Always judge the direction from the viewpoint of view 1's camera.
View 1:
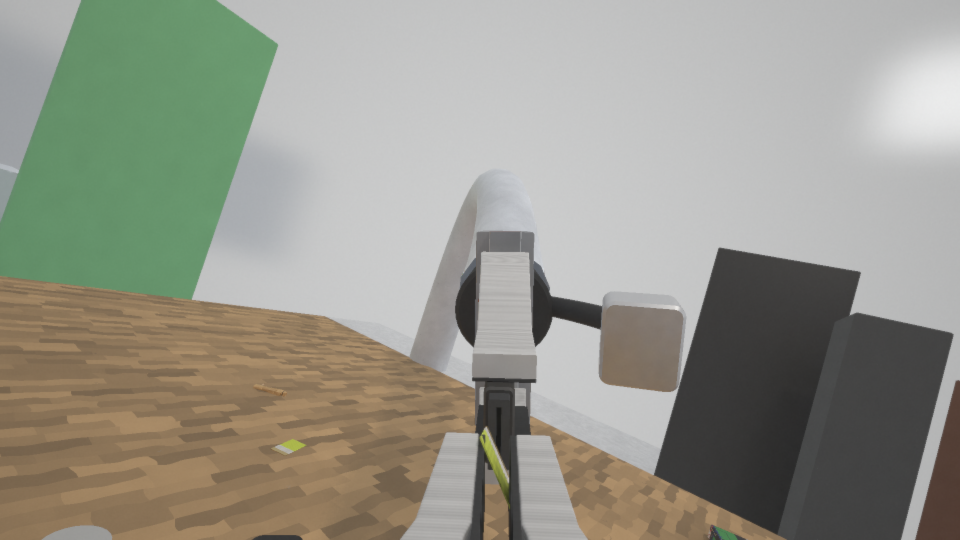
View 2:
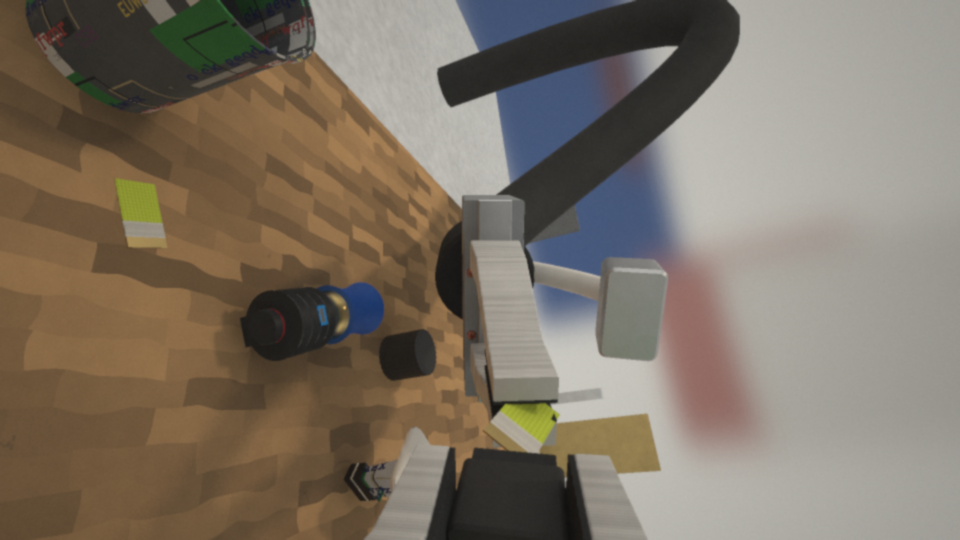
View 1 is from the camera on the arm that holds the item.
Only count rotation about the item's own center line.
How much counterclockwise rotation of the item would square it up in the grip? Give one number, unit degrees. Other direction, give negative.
-26
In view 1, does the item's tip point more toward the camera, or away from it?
Away
